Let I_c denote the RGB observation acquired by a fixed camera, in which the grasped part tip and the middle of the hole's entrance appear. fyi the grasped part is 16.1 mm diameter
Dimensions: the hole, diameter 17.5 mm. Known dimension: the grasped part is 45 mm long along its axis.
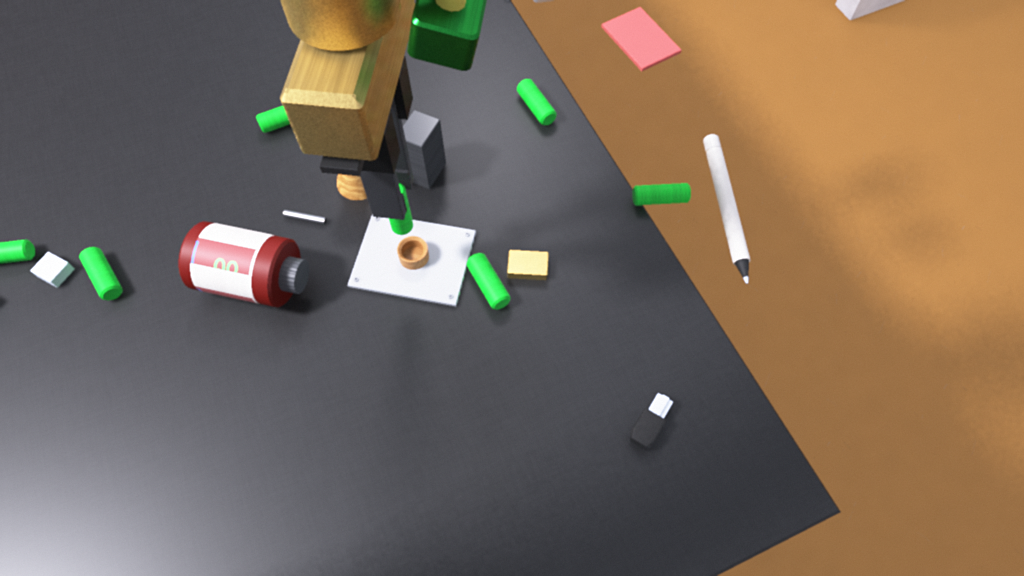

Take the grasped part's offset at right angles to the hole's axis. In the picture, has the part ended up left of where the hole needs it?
Yes
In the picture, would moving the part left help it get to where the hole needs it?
No
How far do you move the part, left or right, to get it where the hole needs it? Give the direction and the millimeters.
2.8 mm right
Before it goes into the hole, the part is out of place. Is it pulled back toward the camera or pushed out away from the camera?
Pulled back
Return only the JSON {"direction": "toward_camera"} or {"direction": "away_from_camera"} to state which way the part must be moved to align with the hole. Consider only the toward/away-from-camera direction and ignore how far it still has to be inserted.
{"direction": "away_from_camera"}
